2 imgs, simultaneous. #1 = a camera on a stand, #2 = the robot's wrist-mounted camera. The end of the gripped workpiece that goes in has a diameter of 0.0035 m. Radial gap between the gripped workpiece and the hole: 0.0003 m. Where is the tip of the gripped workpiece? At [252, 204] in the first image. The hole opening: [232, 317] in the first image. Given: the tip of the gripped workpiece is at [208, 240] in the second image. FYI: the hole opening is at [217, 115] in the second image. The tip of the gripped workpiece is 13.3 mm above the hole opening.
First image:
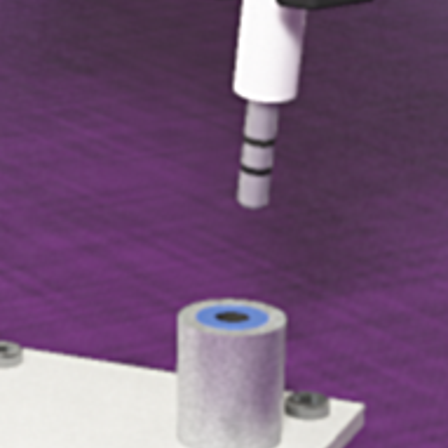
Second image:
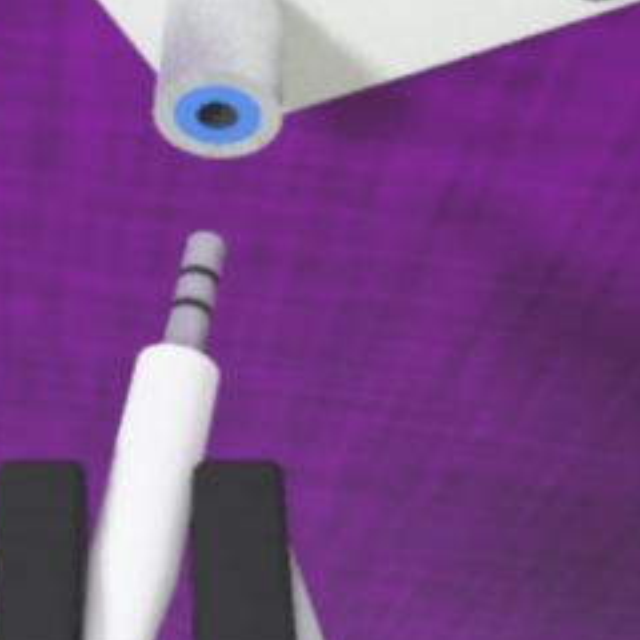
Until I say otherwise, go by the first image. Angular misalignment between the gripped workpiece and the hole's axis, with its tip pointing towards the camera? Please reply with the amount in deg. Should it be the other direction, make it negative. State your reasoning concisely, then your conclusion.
If it were straight, the gripped workpiece would be seen about 73° from end-on
It's seen about 68° from end-on
Its rear end leans 73 - 68 = 5° towards the camera, so its tip points away from the camera
Answer: -5

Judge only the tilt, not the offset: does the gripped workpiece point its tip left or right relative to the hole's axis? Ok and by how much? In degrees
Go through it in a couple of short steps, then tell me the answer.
Tip at [252, 204]
20 mm back along its center line: [270, 40]
If it were straight, that would be at [257, 34]
The difference has a component of 13.7 px right
At about 8.89 px/mm, that's 13.7 / 8.89 = 1.5 mm
Its rear end leans asin(1.5 / 20) = 4° that way, so its tip points left
Answer: left, 4 degrees

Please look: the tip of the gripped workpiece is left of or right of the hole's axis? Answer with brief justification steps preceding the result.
Tip at [252, 204], hole at [232, 317]
Gap along the axis ≈ 13.3 mm
Pushed straight in, it lands at [249, 313]
Its miss has a component of 16.8 px right
Scale that way ≈ 8.58 px/mm
Offset = 16.8 / 8.58 = 2.0 mm
Answer: right

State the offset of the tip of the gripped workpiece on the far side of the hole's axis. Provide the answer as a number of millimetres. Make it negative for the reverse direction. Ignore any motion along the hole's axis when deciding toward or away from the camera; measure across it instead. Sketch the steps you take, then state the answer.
The first image: tip at [252, 204], hole at [232, 317]
The second image: tip at [208, 240], hole at [217, 115]
Let g be the gap along the axis, d the offset away from the first image's camera, and s the offset to the right in the first image
s ≈ 2.0 mm
In the first image it looks 13.1 mm out along the axis: 0.94 g + 0.33 d = 13.1
In the second image it looks 0.0 mm across the axis (right is positive): 0.78 d - 0.63 s = 0.0
Solving: g = 13.4 mm, d = 1.6 mm
Answer: 1.6

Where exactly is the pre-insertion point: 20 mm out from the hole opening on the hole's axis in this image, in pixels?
[236, 151]

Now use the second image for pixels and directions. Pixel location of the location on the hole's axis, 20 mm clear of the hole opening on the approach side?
[205, 284]

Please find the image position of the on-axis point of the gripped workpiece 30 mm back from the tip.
[138, 544]

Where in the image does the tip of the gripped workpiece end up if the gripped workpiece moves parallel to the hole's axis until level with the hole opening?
[215, 132]
